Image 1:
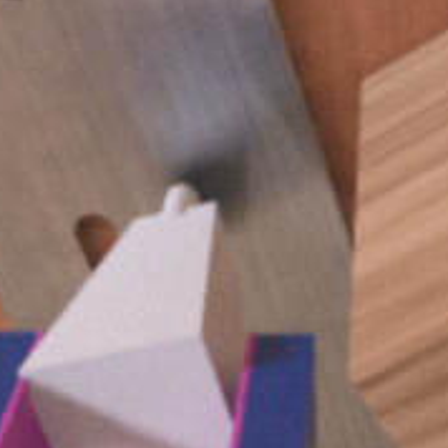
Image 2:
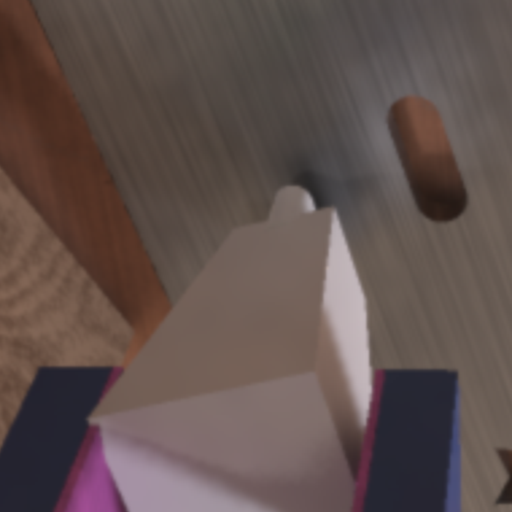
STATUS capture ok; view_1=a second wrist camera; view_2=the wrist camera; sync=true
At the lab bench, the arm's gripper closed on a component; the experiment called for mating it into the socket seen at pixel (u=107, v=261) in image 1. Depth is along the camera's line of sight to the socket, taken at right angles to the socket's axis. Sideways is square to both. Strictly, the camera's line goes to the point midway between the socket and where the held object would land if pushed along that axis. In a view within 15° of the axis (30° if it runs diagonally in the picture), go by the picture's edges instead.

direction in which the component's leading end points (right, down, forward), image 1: [-0.01, -0.56, 0.83]

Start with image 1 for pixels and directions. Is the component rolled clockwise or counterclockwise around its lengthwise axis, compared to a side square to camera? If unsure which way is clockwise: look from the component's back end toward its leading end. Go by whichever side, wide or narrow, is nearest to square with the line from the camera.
counterclockwise
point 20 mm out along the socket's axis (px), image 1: [81, 335]
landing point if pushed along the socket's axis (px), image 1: [197, 214]
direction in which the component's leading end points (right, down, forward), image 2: [-0.01, -0.56, 0.83]
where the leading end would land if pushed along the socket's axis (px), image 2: [311, 221]
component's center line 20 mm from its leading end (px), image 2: [282, 330]

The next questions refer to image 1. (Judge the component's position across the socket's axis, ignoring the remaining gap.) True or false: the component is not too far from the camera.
True

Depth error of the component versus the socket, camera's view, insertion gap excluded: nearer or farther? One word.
nearer

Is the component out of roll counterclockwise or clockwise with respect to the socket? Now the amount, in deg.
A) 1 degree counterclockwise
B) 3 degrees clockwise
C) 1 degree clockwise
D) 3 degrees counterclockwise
B

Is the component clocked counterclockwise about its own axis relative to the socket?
no

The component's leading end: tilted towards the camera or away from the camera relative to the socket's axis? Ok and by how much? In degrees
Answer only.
0 degrees
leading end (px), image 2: [307, 238]
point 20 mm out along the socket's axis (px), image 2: [414, 246]

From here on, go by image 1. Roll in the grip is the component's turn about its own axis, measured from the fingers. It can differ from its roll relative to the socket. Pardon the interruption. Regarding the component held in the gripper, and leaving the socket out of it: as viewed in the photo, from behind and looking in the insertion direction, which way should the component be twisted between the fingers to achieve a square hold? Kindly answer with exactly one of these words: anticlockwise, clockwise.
clockwise

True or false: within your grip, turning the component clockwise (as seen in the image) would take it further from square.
False
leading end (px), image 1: [193, 227]
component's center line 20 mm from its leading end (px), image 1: [174, 301]
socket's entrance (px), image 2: [427, 160]
